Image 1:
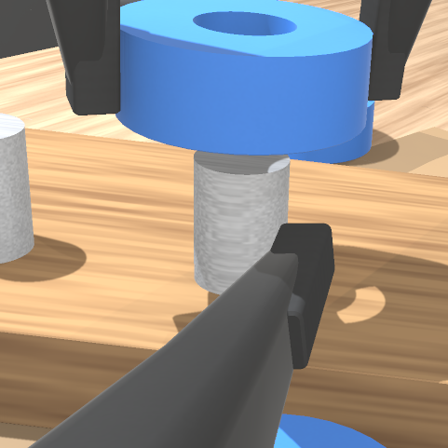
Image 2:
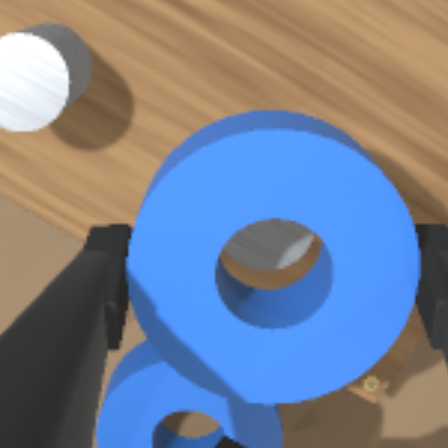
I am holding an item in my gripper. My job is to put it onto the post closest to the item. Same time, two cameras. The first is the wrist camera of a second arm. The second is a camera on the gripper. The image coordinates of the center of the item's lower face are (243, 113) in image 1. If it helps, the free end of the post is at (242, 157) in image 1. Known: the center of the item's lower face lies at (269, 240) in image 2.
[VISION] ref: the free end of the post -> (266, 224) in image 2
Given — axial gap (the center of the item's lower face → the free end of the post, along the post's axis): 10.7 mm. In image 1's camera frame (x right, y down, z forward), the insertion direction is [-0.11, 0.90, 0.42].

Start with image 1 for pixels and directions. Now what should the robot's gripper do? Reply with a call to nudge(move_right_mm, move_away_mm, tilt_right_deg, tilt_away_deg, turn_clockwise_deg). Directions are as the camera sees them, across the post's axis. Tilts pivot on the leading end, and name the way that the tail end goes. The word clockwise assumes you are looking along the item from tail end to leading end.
nudge(-0.1, 0.0, 0, 0, 0)
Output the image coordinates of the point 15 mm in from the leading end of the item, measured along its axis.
(244, 47)
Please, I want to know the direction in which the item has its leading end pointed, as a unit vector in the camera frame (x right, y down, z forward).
[-0.11, 0.90, 0.42]
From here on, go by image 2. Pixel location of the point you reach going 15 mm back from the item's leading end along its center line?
(273, 265)
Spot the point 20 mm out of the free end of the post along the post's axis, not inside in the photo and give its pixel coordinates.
(270, 255)
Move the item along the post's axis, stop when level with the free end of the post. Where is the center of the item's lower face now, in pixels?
(267, 224)
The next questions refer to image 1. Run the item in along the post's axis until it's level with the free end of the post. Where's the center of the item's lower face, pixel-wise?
(242, 157)
